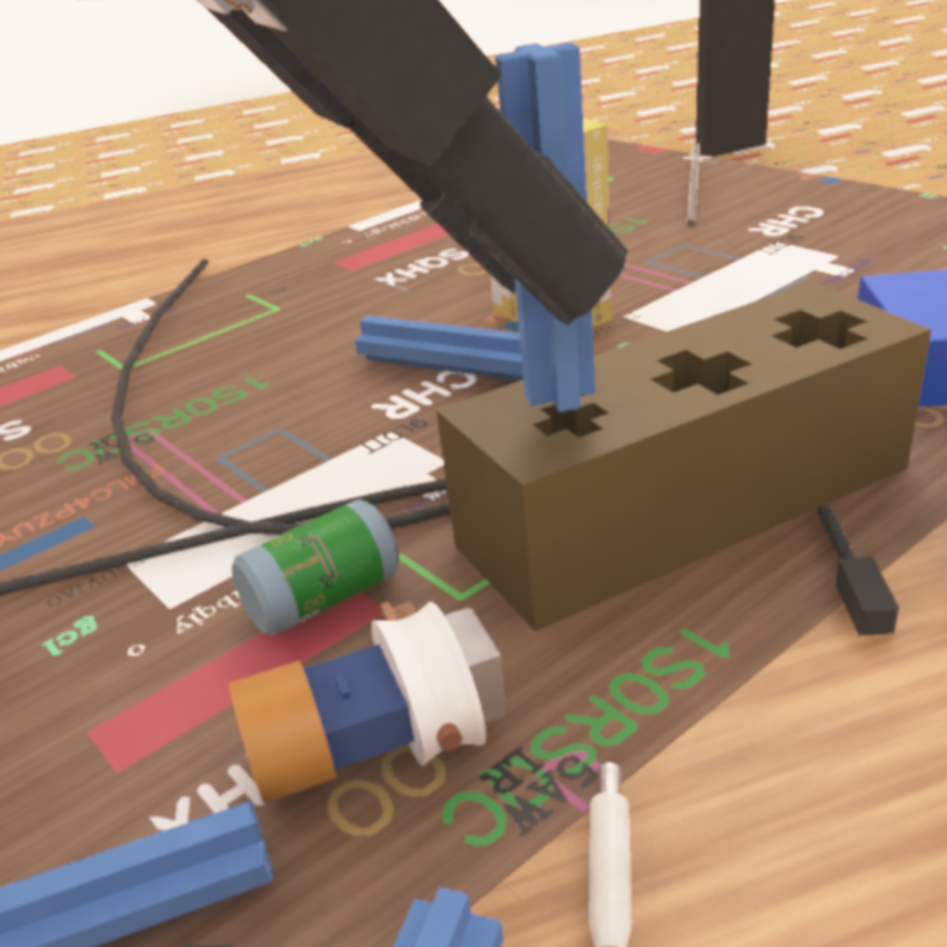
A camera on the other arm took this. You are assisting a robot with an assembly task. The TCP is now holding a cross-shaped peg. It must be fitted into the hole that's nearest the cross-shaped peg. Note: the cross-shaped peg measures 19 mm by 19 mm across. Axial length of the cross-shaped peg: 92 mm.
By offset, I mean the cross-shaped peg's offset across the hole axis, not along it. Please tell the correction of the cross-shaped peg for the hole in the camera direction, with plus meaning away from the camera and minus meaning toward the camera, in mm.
-1.7 mm
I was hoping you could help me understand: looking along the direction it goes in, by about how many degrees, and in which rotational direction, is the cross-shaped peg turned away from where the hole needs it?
15.2° clockwise
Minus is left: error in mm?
-2.7 mm
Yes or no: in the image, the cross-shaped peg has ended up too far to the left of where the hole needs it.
Yes
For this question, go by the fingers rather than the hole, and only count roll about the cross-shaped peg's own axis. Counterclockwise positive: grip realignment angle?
+15.2°
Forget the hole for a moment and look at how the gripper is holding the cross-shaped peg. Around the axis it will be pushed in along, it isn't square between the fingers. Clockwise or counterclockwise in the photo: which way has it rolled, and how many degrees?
clockwise, 15.2 degrees
